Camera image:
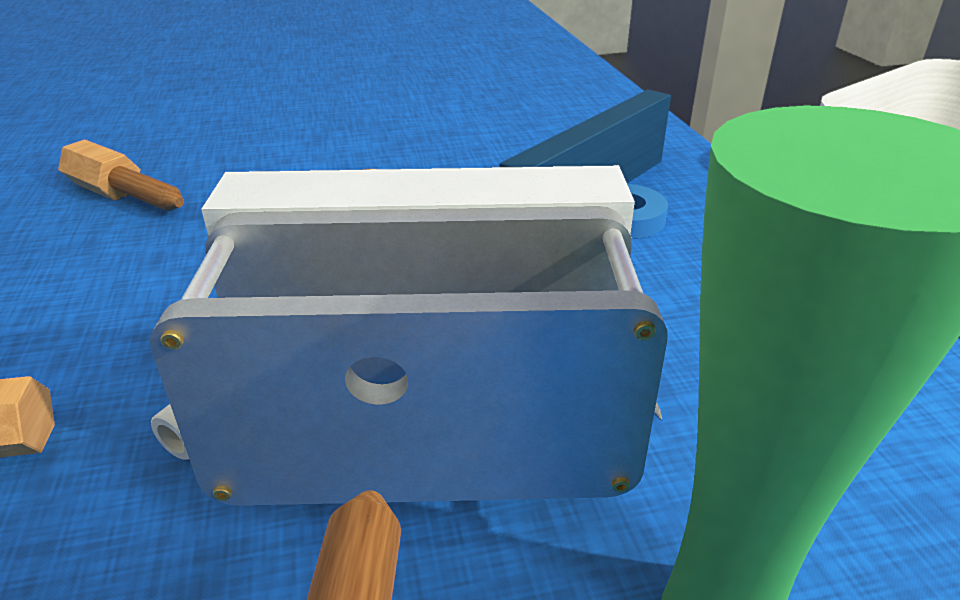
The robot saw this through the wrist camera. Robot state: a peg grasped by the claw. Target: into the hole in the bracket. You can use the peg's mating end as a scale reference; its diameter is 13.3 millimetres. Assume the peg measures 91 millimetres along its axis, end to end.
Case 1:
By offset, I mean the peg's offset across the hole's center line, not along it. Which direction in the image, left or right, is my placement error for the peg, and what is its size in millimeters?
Right, 2.1 mm

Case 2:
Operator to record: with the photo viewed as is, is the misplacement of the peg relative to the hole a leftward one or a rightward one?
Rightward

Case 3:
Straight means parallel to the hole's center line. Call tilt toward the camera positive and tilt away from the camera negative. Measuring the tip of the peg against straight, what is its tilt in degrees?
-11°

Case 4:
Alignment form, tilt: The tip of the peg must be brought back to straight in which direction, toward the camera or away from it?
The tip must be brought back 11° toward the camera.

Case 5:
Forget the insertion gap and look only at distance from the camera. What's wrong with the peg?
Too far from the camera.

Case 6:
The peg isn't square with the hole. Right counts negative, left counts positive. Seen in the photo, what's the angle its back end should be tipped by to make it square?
-3°
